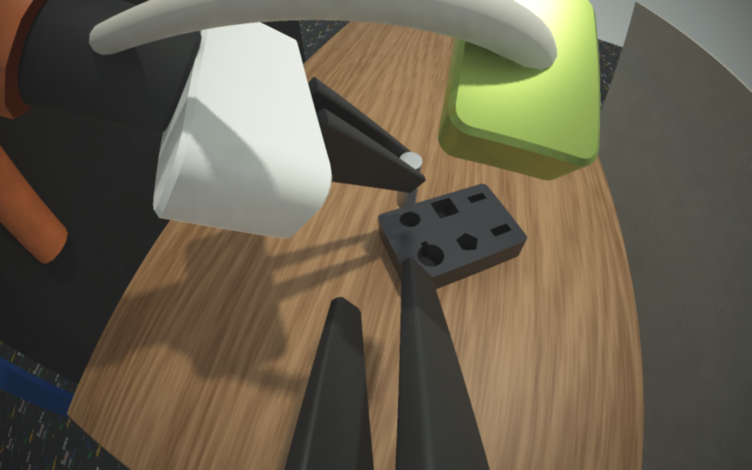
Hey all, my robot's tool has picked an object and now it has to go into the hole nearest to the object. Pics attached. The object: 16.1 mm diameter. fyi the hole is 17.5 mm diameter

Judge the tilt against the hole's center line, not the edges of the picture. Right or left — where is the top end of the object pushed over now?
It is pushed over to the right.
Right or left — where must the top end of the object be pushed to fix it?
It must be pushed to the left.
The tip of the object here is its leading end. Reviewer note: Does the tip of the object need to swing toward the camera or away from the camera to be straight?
The tip needs to swing 10° toward the camera.
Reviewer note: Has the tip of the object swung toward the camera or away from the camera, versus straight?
The tip has swung 10° away from the camera.
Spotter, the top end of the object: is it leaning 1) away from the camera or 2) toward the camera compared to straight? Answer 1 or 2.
2
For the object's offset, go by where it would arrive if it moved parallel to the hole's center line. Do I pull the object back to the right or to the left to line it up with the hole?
right
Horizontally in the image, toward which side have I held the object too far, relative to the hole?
The left.
